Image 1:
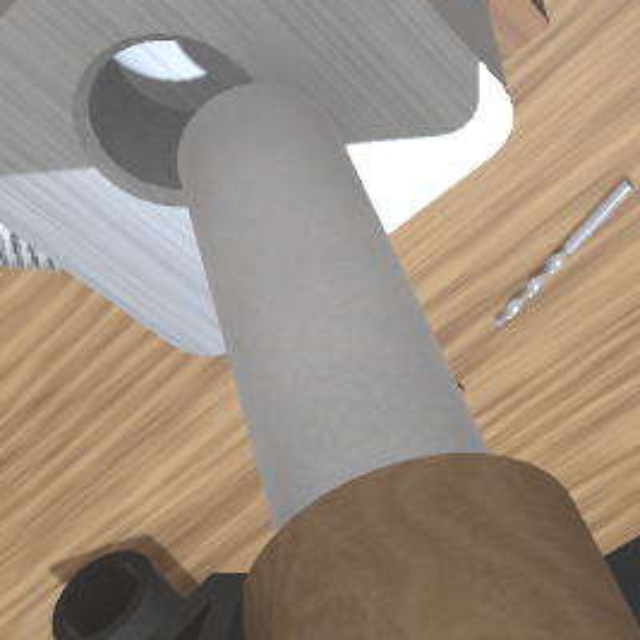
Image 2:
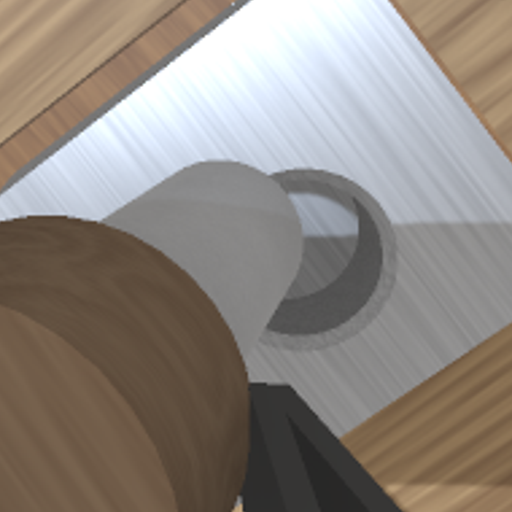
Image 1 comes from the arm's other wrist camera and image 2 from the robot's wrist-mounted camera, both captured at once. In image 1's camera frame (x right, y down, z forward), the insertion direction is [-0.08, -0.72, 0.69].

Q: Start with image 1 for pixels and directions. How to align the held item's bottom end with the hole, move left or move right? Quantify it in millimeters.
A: 12.9 mm left
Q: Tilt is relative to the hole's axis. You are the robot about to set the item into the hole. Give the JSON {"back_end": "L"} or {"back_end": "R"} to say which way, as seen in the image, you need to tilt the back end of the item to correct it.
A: {"back_end": "L"}
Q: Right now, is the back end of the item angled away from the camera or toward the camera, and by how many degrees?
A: Toward the camera, 3 degrees
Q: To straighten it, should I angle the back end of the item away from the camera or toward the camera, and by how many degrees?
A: Away from the camera, 3 degrees
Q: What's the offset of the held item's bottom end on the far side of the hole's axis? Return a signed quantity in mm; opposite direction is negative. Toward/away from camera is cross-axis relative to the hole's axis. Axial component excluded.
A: 0.6
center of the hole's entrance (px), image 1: (173, 126)
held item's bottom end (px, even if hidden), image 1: (258, 152)
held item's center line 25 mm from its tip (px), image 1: (292, 246)
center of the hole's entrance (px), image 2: (301, 261)
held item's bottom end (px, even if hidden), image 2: (222, 237)
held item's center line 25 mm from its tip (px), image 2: (189, 271)
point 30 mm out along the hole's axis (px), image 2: (325, 309)
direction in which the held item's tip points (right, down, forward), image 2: [0.35, -0.18, 0.92]
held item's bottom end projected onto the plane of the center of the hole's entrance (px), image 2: (222, 234)
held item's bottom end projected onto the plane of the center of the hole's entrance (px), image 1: (258, 144)
